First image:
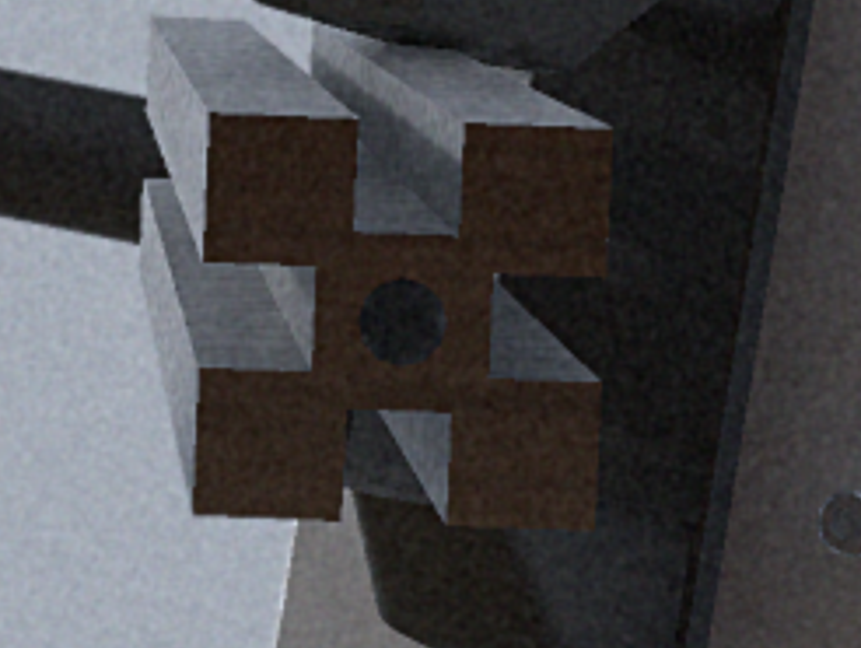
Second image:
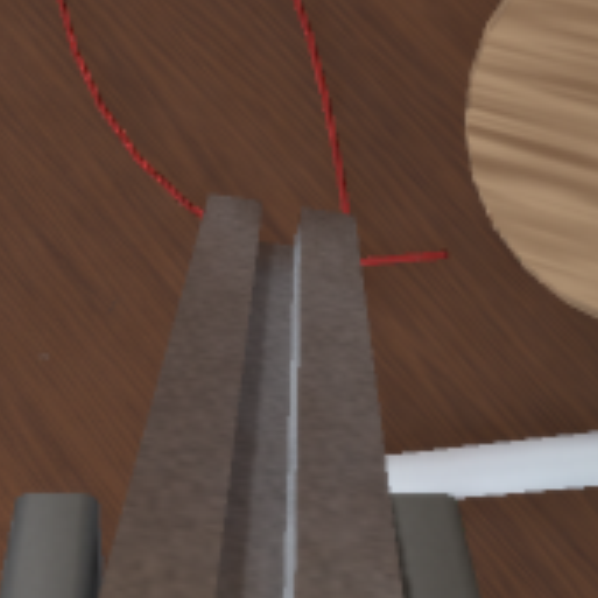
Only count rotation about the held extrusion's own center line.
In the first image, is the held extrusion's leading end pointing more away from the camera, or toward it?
Toward
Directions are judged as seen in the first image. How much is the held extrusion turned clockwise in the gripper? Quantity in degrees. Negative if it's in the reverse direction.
-7.5
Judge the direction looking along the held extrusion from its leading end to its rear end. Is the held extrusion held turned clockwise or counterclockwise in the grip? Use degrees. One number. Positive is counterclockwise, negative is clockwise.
7.5
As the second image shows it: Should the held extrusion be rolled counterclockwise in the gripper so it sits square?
Yes
